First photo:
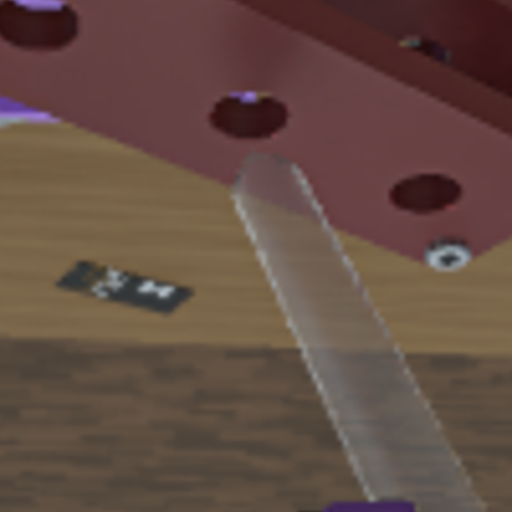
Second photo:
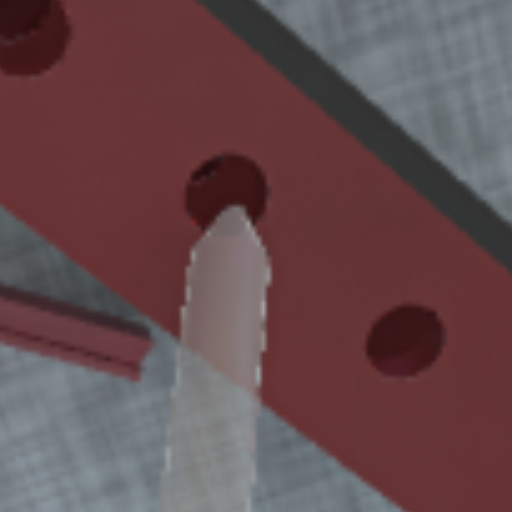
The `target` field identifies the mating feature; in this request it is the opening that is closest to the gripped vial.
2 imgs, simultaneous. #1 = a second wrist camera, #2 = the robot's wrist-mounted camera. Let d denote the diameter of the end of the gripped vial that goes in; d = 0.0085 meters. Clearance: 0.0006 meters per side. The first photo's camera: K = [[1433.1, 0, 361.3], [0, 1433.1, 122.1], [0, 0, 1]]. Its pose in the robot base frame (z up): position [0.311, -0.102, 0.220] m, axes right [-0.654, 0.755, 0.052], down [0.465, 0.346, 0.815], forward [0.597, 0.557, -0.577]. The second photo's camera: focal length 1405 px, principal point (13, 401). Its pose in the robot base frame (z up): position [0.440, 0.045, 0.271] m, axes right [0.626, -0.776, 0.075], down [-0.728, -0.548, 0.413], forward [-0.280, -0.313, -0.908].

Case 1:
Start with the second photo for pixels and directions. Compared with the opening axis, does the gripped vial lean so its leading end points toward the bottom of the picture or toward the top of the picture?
Up

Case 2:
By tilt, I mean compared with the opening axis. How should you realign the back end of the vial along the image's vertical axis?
Tilt it up

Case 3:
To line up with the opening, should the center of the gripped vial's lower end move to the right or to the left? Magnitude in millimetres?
Right, 0.5 mm

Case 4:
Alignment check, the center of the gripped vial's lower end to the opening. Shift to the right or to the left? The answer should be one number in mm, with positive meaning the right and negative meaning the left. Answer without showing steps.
+0.5

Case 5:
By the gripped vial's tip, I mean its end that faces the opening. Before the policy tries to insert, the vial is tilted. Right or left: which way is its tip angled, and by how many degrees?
Right, 13 degrees

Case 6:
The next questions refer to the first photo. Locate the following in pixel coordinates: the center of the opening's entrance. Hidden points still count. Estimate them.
(249, 117)

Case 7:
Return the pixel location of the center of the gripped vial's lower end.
(253, 159)

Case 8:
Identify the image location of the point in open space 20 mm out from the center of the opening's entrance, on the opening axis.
(250, 256)

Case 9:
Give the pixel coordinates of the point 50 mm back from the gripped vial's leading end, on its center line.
(374, 402)

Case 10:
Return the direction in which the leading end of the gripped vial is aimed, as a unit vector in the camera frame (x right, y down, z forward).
[-0.29, -0.43, 0.86]

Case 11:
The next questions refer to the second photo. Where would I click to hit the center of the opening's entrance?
(226, 196)

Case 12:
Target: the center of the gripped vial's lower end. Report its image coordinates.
(234, 212)

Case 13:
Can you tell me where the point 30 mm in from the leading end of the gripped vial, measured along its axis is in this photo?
(213, 424)

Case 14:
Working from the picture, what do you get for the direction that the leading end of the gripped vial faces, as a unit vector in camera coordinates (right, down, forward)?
[0.16, -0.78, 0.60]

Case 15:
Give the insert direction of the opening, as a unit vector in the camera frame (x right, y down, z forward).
[-0.07, -0.41, 0.91]

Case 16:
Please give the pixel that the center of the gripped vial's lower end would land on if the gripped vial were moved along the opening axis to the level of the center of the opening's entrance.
(222, 196)

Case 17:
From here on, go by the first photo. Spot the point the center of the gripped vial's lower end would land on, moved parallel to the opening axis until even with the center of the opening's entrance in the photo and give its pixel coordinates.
(253, 117)

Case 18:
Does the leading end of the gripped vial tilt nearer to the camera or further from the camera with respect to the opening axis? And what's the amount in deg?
Further, 28°

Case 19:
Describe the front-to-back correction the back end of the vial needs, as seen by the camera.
Leaning away from the camera

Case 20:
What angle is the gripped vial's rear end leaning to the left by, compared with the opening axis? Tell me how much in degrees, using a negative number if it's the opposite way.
-13

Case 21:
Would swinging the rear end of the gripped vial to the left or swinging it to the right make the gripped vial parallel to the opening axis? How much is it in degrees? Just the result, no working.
Left, 13°
